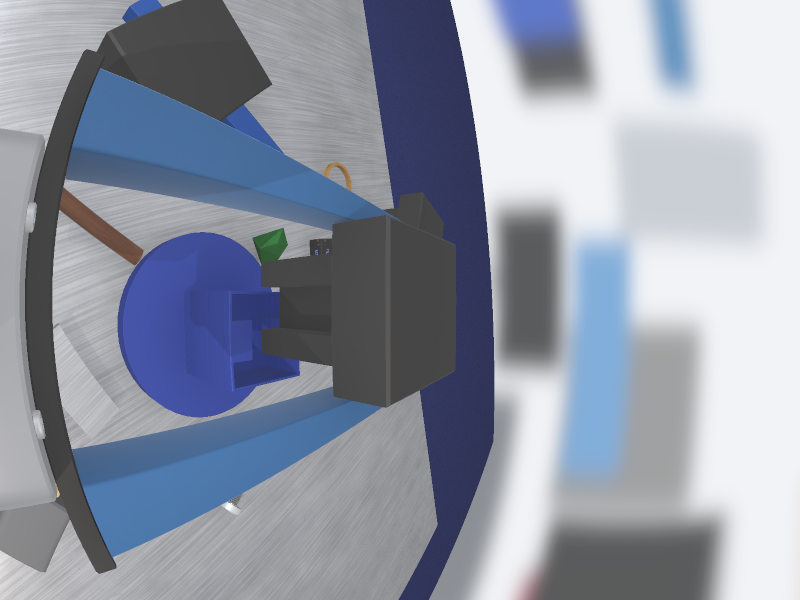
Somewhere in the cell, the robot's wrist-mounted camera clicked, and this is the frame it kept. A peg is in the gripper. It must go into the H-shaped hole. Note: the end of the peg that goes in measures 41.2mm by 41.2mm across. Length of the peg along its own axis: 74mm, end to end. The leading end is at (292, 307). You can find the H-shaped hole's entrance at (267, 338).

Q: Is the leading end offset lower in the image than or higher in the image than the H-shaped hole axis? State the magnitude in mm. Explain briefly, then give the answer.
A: Leading end at (292, 307), H-shaped hole at (267, 338)
Gap along the axis ≈ 4.0 mm
Pushed straight in, it lands at (287, 307)
Its miss has a component of 33.0 px toward the top of the picture
Scale that way ≈ 2.04 px/mm
Offset = 33.0 / 2.04 = 16.2 mm
So: higher, 16.2 mm
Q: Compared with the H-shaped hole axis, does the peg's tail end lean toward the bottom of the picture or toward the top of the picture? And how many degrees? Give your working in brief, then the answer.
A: Leading end at (292, 307)
50 mm back along its center line: (375, 308)
If it were straight, that would be at (379, 311)
The difference has a component of 1.4 px toward the top of the picture
At about 2.46 px/mm, that's 1.4 / 2.46 = 0.6 mm
Its tail end leans asin(0.6 / 50) = 1° that way, so its leading end points toward the bottom of the picture
So: up, 1°
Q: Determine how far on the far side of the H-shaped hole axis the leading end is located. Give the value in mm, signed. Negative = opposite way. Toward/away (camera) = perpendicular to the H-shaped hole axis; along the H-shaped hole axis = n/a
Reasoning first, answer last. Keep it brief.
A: Leading end at (292, 307), H-shaped hole at (267, 338)
Gap along the axis ≈ 4.0 mm
Pushed straight in, it lands at (287, 307)
Its miss has a component of 16.6 px further from the camera
Scale that way ≈ 1.49 px/mm
Offset = 16.6 / 1.49 = 11.1 mm
So: +11.1
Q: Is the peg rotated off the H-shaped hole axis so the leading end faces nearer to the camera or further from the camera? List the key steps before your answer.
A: Leading end at (292, 307)
50 mm back along its center line: (375, 308)
If it were straight, that would be at (379, 311)
The difference has a component of 3.5 px nearer to the camera
At about 1.27 px/mm, that's 3.5 / 1.27 = 2.8 mm
Its tail end leans asin(2.8 / 50) = 3° that way, so its leading end points further from the camera
So: further
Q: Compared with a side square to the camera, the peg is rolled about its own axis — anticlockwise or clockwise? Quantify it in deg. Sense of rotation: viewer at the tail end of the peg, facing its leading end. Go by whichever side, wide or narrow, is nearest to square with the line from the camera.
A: anticlockwise, 2°
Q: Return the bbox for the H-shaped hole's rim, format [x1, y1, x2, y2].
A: [231, 293, 298, 386]
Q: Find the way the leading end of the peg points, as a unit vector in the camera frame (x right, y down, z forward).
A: [-0.87, 0.00, 0.50]
